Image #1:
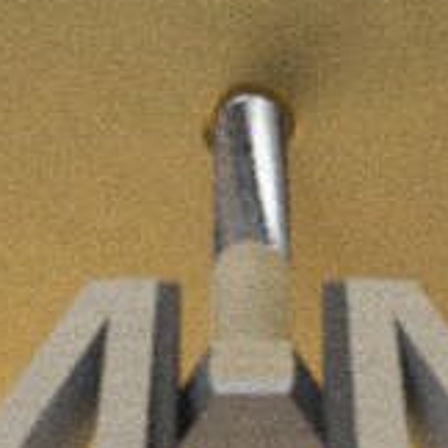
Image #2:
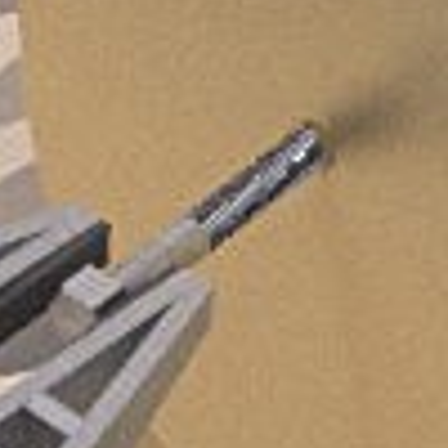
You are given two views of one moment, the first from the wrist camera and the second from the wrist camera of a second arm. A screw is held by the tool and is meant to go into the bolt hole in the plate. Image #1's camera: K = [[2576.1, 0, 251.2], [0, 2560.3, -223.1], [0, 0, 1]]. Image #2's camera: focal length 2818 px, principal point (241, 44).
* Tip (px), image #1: (251, 125)
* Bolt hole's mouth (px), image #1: (252, 128)
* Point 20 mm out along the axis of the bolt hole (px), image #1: (214, 261)
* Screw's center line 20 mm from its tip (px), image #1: (251, 279)
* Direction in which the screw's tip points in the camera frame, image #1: [0.00, -0.35, 0.94]
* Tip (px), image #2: (309, 147)
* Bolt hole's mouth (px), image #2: (312, 148)
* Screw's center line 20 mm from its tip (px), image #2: (189, 239)
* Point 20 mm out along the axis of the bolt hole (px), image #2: (176, 220)
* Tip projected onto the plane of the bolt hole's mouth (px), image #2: (312, 145)
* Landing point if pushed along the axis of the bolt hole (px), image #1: (252, 123)
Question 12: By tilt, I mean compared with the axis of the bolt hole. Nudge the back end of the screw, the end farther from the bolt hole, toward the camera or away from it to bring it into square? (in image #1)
Toward the camera
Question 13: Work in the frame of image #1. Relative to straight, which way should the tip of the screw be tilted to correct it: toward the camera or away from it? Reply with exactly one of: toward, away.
away
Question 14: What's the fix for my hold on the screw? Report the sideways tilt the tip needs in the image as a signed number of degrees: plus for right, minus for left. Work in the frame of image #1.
7.5°
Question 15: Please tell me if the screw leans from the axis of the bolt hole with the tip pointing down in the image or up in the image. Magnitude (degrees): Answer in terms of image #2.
7.6° up
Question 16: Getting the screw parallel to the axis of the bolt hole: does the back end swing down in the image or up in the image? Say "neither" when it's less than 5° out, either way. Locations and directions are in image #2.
Up
